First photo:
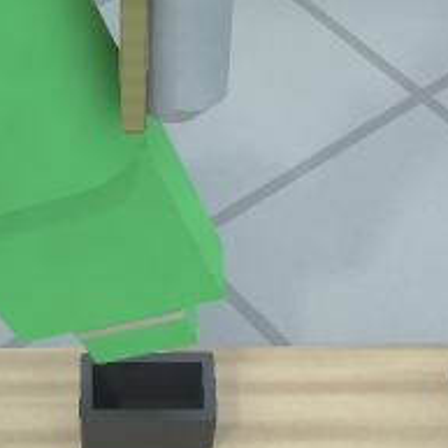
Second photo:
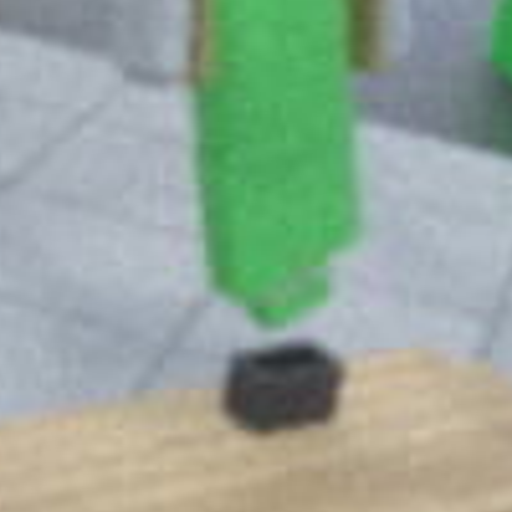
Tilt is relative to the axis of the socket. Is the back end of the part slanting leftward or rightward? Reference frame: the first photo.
It slants leftward.
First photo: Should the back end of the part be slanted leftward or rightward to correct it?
It should be slanted rightward.
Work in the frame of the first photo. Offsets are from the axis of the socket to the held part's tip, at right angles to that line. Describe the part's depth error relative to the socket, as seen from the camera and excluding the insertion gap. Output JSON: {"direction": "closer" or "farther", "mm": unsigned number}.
{"direction": "farther", "mm": 2.0}
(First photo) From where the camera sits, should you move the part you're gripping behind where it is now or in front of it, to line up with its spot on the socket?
In front
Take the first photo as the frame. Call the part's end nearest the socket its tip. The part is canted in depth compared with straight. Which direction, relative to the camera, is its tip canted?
Away from the camera
